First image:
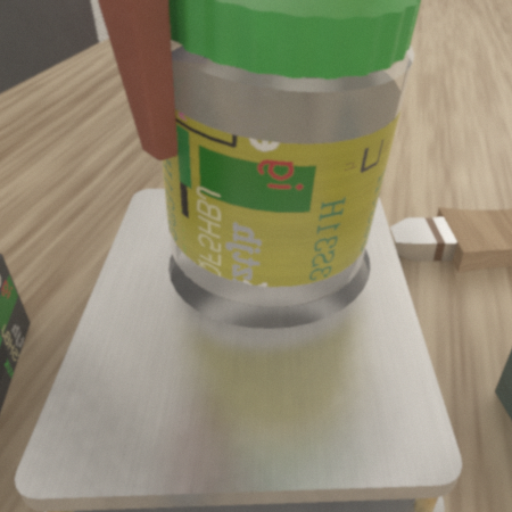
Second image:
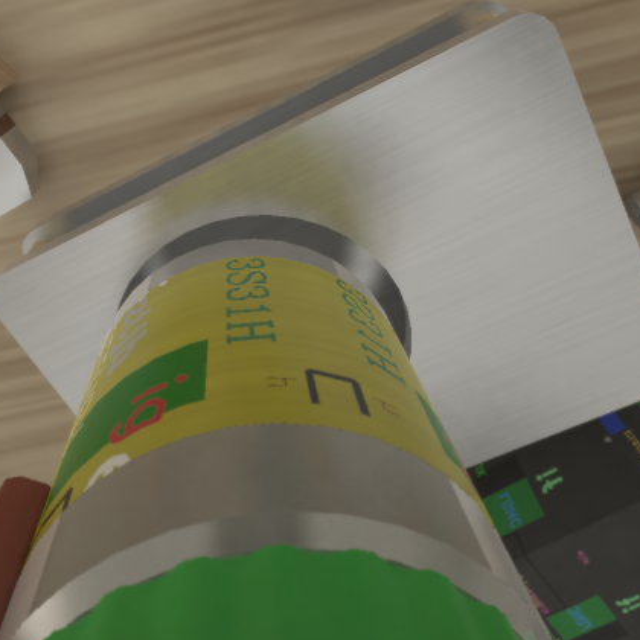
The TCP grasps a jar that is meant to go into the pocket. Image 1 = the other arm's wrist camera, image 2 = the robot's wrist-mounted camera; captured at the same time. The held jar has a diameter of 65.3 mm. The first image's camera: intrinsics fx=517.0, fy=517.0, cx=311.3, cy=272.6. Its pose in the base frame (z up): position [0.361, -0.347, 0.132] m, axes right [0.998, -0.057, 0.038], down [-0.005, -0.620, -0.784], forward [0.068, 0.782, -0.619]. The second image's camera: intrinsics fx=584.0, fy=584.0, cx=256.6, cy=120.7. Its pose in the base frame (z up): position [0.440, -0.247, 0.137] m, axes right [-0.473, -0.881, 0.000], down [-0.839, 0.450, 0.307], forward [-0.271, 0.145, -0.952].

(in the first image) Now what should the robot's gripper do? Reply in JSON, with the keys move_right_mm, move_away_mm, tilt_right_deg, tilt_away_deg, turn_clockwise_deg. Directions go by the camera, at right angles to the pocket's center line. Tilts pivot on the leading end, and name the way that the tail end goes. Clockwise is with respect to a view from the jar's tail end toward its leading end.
{"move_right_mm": 0.6, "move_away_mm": -3.4, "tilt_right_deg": -4, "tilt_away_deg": 6, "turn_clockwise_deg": 0}

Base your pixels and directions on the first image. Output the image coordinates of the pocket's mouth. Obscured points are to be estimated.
(270, 258)

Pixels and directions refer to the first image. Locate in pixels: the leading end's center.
(268, 240)

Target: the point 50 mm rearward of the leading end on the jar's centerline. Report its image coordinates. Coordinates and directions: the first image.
(280, 101)

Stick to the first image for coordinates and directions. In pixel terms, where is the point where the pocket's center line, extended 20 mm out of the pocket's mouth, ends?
(270, 208)

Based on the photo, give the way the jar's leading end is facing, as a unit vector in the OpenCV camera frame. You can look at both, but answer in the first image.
[-0.12, 0.72, 0.69]

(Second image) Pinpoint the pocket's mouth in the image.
(262, 349)

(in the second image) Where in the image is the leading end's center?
(250, 374)

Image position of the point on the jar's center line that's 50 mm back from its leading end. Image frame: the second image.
(264, 600)

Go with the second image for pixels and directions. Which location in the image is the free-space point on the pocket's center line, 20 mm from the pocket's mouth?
(263, 418)

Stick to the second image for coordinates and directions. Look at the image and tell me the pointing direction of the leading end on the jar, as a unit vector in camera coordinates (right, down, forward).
[-0.05, -0.20, 0.98]

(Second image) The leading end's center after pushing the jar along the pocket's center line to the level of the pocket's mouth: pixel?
(250, 357)

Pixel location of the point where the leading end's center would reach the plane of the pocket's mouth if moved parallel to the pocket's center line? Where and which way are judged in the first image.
(269, 252)

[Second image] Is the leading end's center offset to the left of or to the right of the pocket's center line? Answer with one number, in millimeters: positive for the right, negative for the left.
-2.7

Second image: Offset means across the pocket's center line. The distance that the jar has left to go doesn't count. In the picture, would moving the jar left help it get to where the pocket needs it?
No

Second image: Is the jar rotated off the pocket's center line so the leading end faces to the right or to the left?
left

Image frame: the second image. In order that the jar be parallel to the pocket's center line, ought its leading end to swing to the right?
yes
